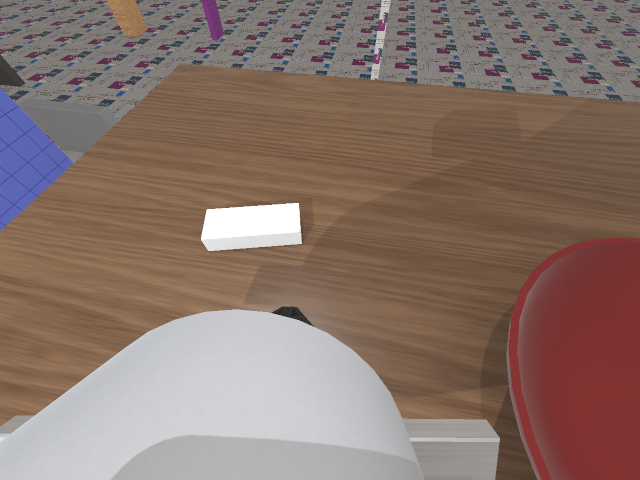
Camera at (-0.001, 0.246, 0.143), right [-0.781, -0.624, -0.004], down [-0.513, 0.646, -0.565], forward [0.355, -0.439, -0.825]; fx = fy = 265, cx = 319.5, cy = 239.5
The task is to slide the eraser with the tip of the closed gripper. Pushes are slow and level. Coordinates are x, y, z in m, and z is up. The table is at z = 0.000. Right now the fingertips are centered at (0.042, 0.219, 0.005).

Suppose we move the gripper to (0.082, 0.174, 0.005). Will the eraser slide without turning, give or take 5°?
No.

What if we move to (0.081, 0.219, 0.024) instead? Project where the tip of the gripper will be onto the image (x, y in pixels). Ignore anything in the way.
(230, 252)
